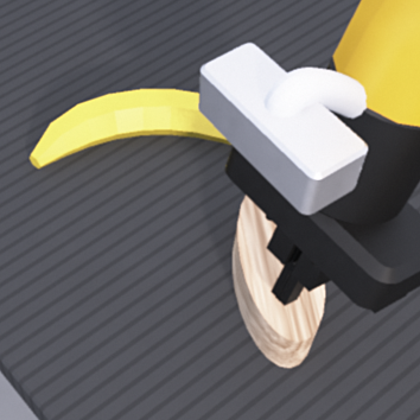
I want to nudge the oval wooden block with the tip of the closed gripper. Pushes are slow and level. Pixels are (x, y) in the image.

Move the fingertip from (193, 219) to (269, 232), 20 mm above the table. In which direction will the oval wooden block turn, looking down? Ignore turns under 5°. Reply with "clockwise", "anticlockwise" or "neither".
clockwise
